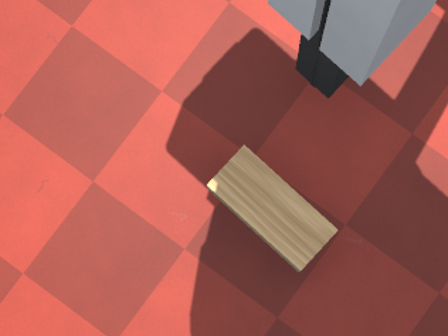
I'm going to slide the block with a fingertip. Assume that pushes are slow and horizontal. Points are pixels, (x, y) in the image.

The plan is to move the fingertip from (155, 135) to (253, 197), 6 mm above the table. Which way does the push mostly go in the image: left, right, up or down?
right

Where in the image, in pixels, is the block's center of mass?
(271, 209)

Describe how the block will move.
It slides along with almost no turn.
